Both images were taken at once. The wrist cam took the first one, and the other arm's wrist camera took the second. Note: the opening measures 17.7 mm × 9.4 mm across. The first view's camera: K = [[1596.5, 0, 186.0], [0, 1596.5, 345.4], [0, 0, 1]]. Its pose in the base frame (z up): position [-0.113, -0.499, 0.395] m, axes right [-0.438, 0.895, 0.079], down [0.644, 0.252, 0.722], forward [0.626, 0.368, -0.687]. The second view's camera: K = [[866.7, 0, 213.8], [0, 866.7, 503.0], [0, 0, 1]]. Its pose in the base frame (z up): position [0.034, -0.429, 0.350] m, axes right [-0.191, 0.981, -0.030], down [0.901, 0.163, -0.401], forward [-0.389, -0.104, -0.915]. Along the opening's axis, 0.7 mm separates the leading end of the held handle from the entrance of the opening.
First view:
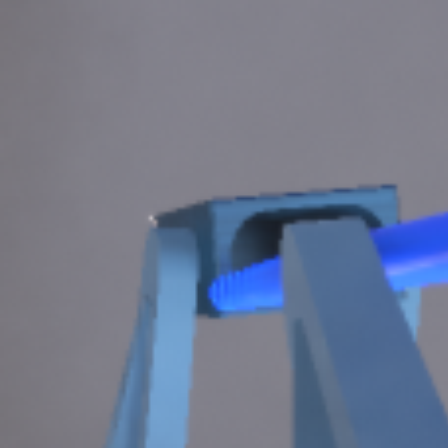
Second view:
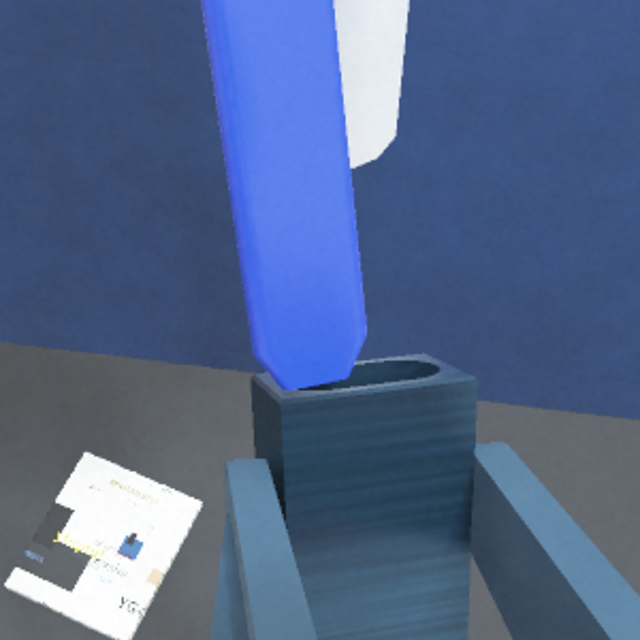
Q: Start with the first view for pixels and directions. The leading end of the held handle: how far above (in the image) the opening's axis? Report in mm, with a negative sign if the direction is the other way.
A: -4.4
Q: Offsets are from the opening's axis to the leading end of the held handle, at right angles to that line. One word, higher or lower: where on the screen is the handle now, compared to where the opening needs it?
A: lower
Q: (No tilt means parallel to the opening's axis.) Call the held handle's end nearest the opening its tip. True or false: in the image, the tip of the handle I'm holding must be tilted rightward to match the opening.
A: False
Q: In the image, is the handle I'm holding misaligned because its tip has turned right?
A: Yes
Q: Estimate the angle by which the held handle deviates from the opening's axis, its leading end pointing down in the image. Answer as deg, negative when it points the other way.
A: 2
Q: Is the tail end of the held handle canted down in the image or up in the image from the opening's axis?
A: Up
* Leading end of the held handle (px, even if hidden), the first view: (260, 290)
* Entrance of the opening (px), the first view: (310, 250)
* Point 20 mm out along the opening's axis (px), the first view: (365, 244)
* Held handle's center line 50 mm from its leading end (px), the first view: (359, 267)
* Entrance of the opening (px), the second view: (358, 374)
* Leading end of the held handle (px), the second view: (315, 382)
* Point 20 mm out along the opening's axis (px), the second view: (356, 175)
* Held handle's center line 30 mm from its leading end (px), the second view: (274, 57)
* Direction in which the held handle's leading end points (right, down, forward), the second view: [0.16, 0.93, 0.34]
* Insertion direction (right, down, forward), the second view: [0.07, 0.93, 0.37]
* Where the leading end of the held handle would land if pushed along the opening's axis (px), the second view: (315, 389)
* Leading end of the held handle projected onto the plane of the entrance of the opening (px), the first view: (258, 290)
